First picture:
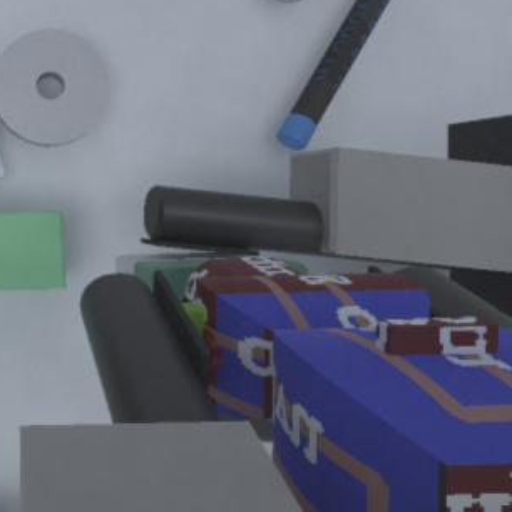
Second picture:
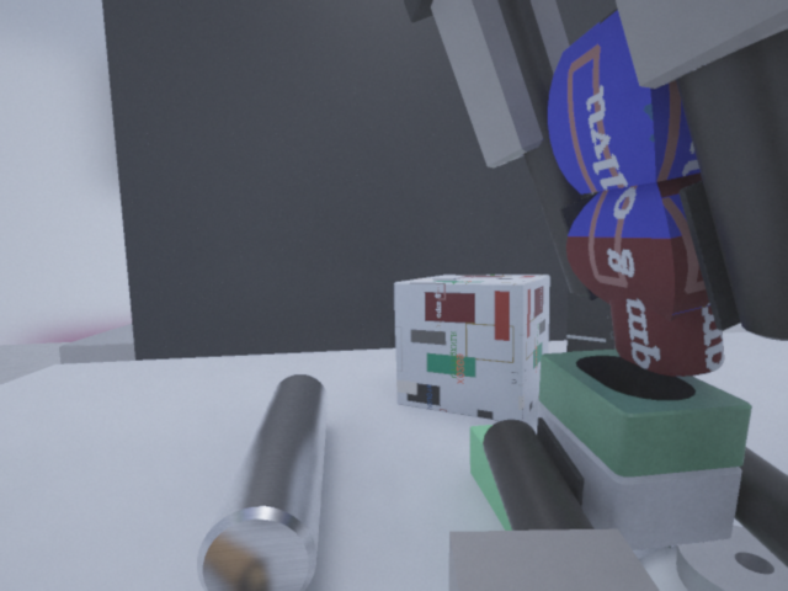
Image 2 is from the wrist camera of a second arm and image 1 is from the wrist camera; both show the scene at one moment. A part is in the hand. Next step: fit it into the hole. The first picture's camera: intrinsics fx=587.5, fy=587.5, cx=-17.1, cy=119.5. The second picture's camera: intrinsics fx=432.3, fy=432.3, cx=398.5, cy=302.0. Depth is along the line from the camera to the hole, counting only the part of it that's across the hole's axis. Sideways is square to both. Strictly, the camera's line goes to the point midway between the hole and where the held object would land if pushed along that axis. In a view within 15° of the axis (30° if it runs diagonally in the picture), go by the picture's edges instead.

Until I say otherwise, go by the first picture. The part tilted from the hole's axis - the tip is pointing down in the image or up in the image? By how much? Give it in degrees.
Up, 10.9°
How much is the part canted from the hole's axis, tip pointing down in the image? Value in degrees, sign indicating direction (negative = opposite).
-10.9
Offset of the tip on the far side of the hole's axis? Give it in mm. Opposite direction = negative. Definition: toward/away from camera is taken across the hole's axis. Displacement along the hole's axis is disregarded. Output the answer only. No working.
-2.5
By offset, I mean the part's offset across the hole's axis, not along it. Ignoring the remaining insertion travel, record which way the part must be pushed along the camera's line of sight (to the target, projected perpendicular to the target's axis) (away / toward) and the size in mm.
Away, 2.5 mm
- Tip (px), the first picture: (239, 290)
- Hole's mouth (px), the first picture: (234, 327)
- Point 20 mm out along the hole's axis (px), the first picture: (303, 357)
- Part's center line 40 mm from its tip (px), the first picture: (415, 423)
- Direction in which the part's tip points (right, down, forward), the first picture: [-0.02, -0.05, 1.00]
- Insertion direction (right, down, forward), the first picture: [-0.05, 0.14, 0.99]
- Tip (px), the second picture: (665, 357)
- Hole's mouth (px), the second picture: (630, 375)
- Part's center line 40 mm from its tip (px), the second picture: (642, 125)
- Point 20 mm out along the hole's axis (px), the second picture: (641, 262)
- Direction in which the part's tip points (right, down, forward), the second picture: [0.21, 0.96, 0.18]
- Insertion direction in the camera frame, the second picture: [0.02, 0.98, 0.20]
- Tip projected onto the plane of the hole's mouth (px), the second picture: (664, 372)
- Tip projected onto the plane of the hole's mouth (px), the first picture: (231, 288)
